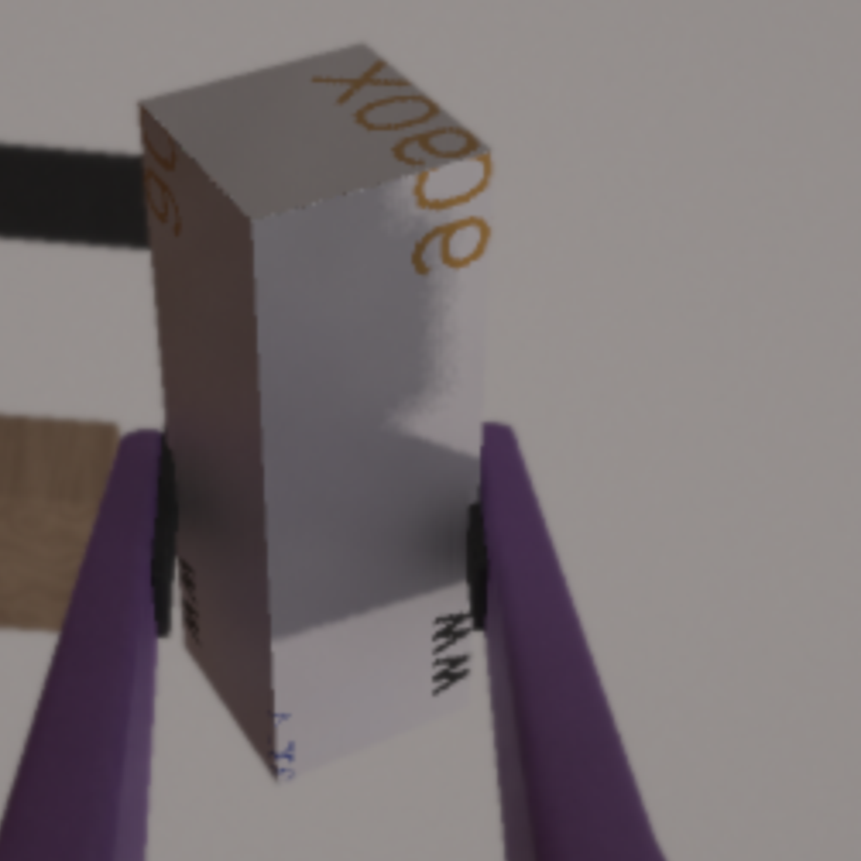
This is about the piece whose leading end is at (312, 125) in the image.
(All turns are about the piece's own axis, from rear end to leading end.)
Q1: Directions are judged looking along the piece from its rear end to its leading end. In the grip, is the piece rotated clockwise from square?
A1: Yes

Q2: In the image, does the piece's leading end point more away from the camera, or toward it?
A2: Toward

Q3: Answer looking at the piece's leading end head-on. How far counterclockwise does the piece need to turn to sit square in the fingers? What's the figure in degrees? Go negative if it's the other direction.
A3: -27.2

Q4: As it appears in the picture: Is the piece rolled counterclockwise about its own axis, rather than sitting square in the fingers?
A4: Yes

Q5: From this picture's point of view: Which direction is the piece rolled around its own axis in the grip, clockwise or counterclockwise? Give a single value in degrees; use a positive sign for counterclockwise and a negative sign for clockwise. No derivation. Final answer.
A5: 27.2
